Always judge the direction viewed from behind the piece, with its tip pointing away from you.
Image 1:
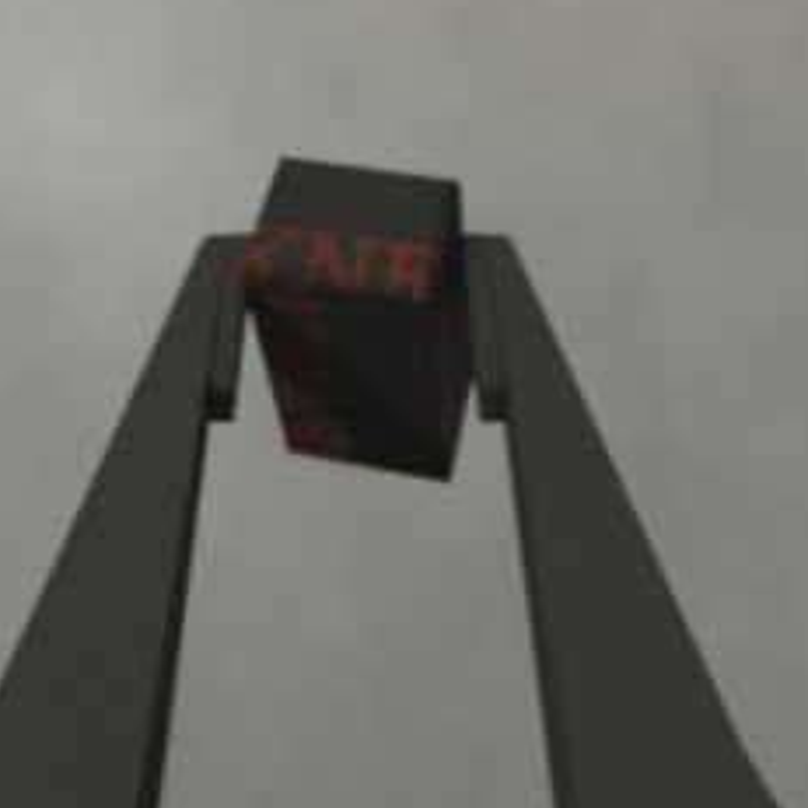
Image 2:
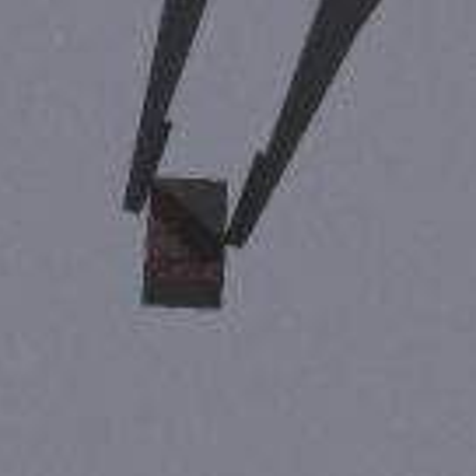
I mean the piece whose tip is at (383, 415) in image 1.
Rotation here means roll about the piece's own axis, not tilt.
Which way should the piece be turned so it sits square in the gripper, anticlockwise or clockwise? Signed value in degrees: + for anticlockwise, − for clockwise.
14
